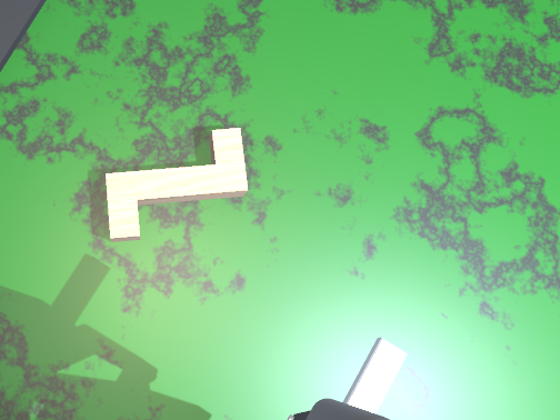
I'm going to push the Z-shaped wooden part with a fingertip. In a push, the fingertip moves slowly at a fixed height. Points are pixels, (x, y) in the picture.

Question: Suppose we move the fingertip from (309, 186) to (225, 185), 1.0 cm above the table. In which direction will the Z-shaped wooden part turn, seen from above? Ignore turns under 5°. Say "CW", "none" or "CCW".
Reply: none
